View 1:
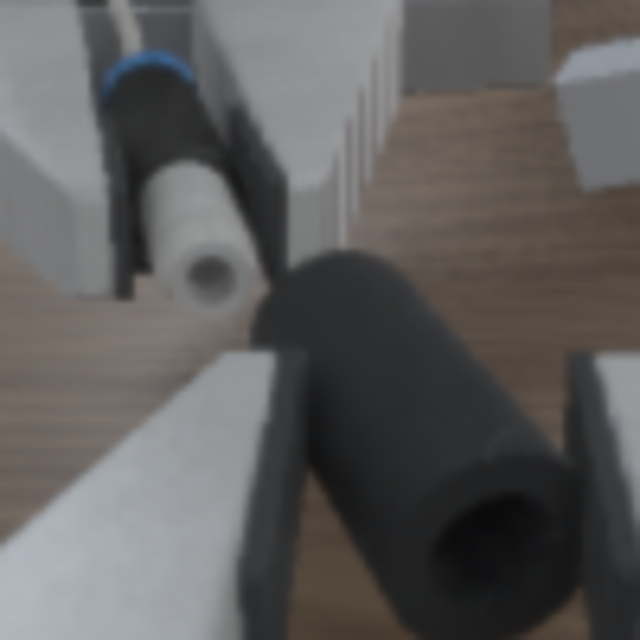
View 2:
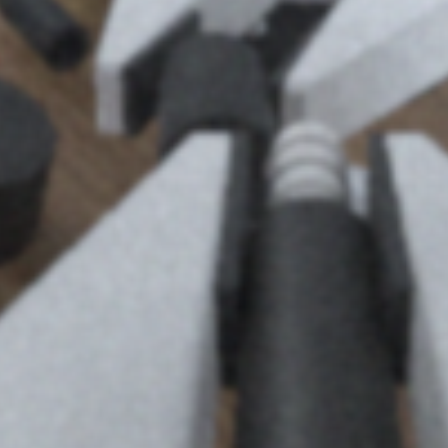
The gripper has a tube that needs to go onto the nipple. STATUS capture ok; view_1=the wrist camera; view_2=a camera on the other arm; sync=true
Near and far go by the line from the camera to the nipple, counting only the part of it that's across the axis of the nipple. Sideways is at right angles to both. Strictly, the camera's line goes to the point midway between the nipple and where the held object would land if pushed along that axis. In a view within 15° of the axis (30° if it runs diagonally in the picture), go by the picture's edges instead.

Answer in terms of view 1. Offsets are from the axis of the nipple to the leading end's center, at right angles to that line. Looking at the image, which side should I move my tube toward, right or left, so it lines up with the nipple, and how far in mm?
Left, 7.3 mm
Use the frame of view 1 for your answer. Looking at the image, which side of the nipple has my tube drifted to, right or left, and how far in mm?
Right, 7.3 mm
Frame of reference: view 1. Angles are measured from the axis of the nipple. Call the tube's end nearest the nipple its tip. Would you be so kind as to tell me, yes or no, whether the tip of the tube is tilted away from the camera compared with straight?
No
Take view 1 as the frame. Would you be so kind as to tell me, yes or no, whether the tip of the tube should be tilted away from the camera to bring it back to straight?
Yes
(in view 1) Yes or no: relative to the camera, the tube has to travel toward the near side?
Yes
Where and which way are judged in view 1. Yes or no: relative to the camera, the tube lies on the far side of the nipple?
Yes
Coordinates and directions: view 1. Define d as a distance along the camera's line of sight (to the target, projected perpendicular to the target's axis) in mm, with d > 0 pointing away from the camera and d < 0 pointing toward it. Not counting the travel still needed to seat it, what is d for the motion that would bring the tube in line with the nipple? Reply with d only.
-7.4
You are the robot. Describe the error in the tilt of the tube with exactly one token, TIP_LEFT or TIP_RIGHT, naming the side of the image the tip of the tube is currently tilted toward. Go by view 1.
TIP_LEFT
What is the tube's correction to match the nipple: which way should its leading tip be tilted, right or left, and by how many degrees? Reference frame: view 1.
Right, 4 degrees
